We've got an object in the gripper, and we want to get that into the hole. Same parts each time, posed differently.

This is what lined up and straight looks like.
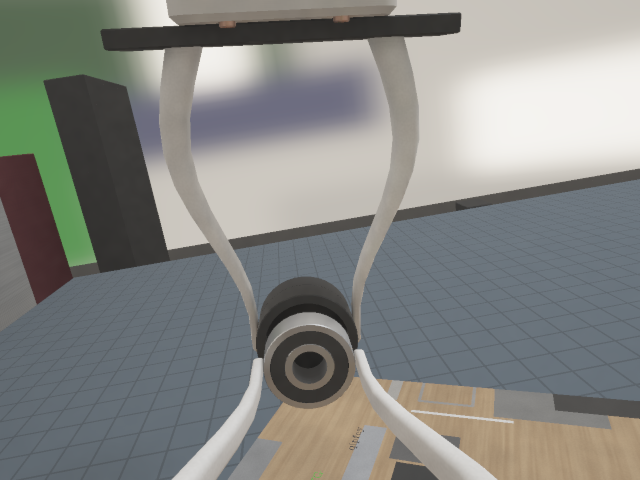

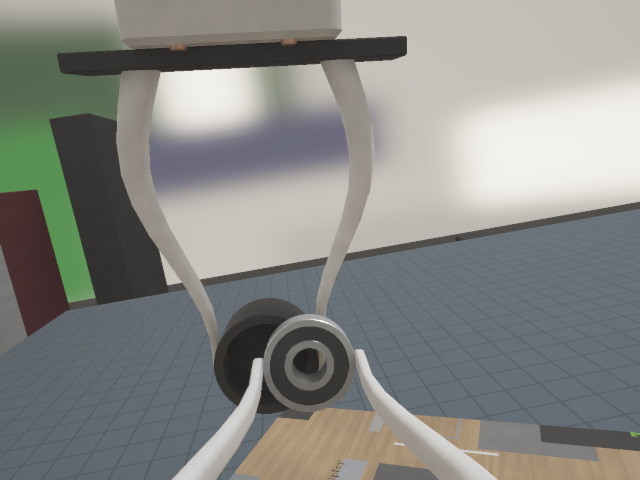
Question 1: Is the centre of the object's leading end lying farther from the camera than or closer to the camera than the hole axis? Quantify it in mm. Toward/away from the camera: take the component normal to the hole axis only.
5.4 mm closer
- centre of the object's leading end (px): [308, 357]
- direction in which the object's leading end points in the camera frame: [-0.05, 0.00, 1.00]

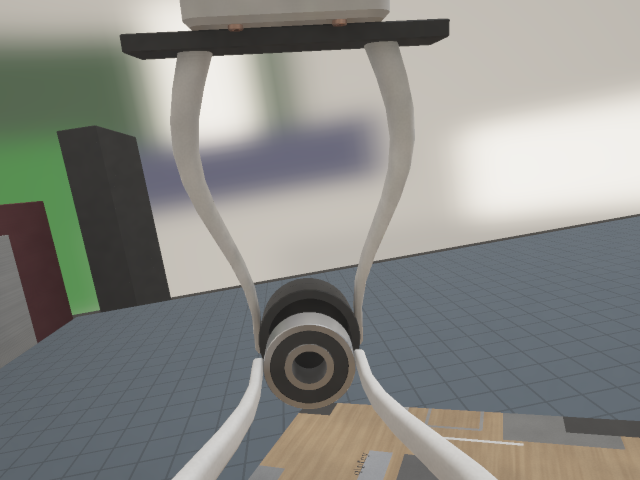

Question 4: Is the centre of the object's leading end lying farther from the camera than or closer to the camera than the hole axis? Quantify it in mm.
2.0 mm farther
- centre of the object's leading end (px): [309, 353]
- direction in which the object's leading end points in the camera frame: [-0.03, -0.20, 0.98]

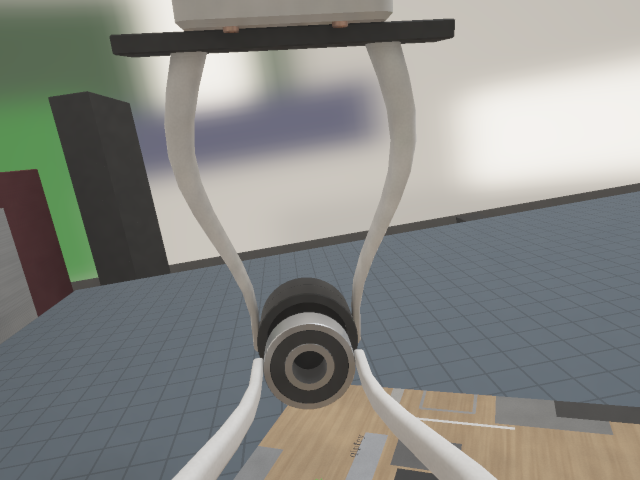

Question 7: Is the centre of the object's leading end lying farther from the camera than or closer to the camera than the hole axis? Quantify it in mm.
0.1 mm farther
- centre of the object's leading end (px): [308, 353]
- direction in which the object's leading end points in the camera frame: [-0.06, -0.18, 0.98]

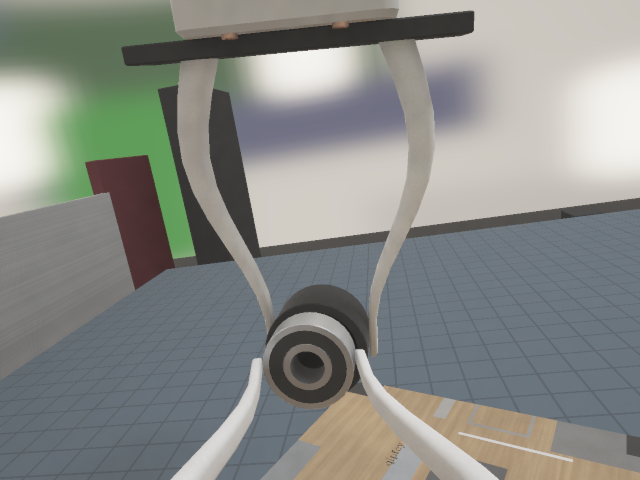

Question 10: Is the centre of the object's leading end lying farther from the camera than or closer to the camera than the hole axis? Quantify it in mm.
2.4 mm closer
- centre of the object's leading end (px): [312, 353]
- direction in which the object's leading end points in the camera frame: [0.14, -0.21, 0.97]

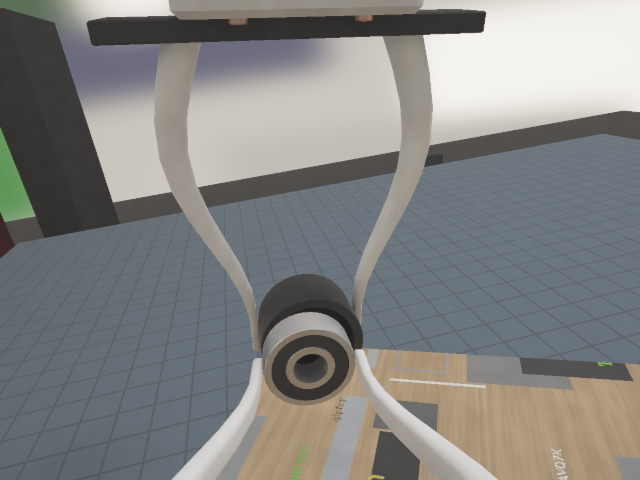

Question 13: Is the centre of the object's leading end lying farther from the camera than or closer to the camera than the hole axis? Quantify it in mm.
2.9 mm closer
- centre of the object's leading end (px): [306, 350]
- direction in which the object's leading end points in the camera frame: [-0.17, -0.35, 0.92]

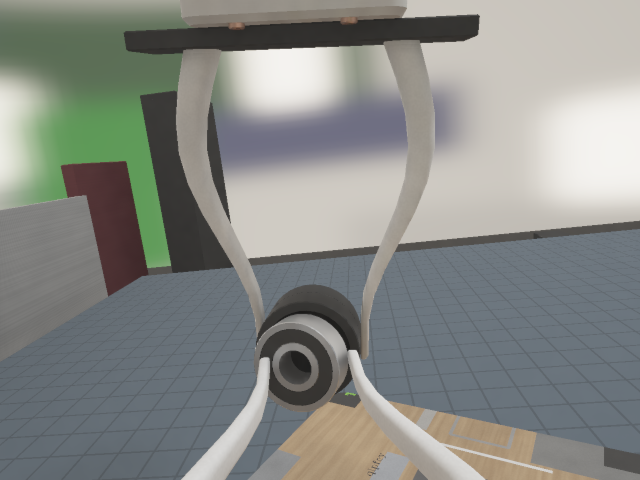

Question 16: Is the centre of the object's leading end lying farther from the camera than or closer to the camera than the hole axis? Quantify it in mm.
0.1 mm closer
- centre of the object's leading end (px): [306, 356]
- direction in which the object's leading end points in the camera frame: [0.33, -0.10, 0.94]

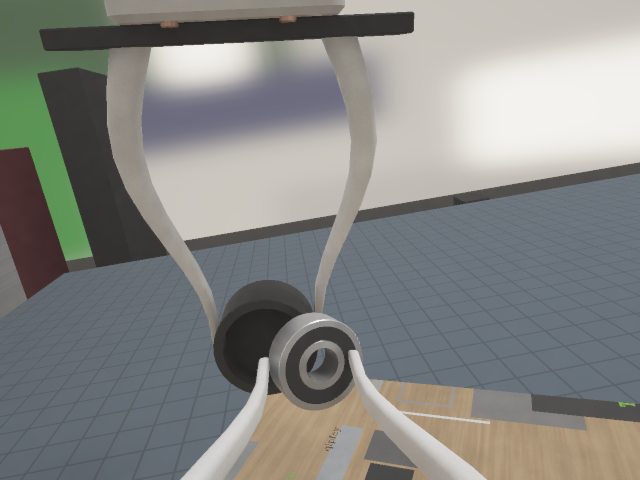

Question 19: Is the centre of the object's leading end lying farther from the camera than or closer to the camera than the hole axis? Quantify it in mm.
0.6 mm closer
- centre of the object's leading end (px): [310, 355]
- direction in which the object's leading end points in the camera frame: [-0.41, -0.07, 0.91]
